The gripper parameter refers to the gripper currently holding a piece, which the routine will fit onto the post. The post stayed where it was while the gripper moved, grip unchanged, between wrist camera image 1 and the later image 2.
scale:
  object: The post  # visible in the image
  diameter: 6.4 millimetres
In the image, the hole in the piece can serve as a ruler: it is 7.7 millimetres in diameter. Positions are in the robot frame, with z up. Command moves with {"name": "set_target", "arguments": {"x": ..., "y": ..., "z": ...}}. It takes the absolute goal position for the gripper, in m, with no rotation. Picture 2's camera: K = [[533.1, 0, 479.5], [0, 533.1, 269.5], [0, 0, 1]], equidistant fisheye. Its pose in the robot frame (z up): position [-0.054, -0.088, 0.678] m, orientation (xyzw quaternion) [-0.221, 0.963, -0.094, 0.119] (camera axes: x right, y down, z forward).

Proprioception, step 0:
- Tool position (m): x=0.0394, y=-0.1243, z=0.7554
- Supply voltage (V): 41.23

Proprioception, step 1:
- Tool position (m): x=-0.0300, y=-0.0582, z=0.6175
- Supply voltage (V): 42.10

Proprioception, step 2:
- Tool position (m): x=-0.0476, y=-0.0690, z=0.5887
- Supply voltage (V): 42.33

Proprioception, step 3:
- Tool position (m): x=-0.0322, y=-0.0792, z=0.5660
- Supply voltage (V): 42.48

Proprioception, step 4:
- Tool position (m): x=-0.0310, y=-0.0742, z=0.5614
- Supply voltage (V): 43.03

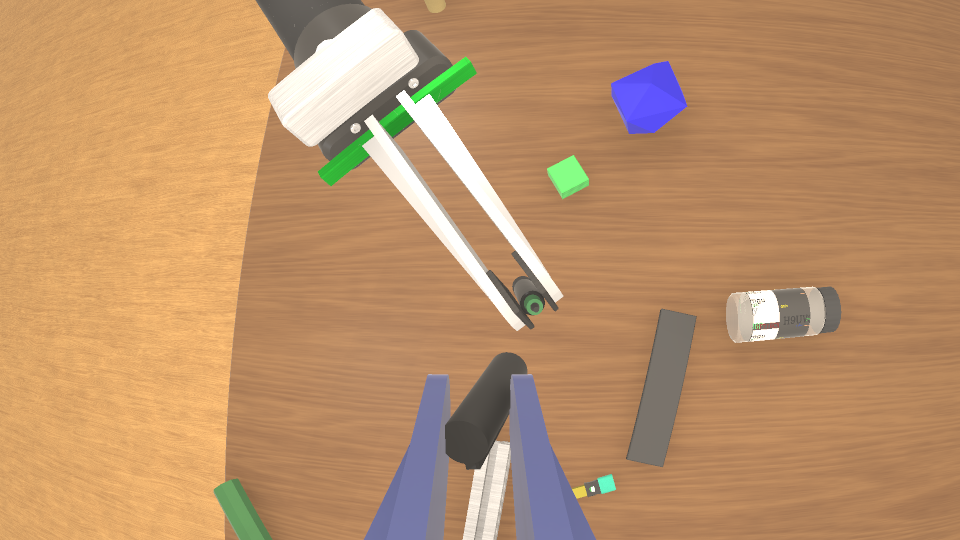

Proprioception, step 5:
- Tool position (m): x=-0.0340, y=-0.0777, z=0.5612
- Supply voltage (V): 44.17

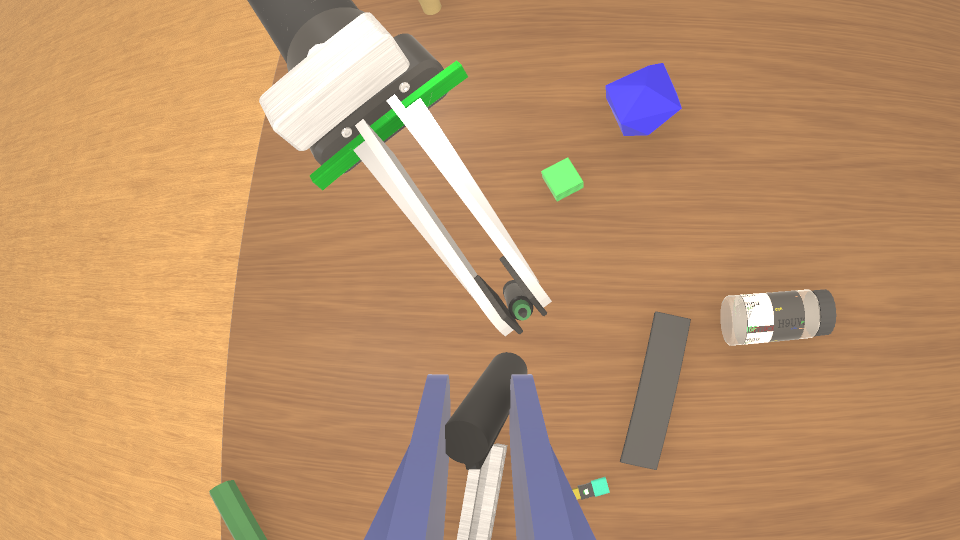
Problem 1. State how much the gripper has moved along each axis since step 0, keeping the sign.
x=-0.0734, y=0.0466, z=-0.1942
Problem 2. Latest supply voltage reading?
44.17 V
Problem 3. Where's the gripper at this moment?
x=-0.0340, y=-0.0777, z=0.5612
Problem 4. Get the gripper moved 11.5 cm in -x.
{"name": "set_target", "arguments": {"x": -0.1490, "y": -0.0777, "z": 0.5612}}
